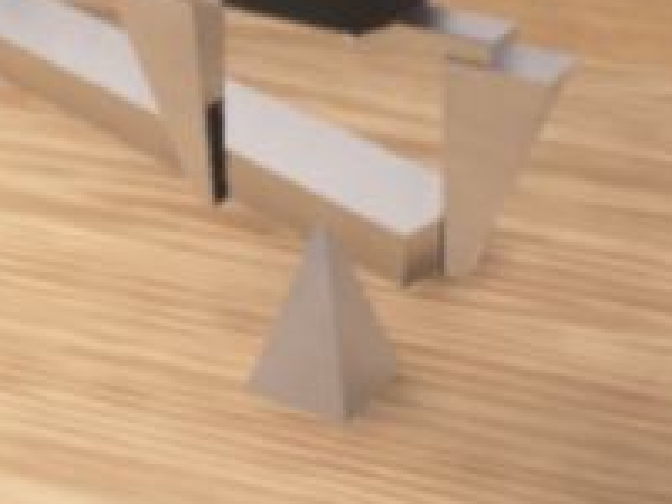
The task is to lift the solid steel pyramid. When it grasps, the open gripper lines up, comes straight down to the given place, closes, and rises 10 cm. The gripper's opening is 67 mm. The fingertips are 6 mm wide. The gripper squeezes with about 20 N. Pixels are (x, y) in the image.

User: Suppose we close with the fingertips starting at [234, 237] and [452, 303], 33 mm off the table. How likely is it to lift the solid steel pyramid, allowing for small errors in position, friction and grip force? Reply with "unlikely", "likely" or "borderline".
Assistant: borderline
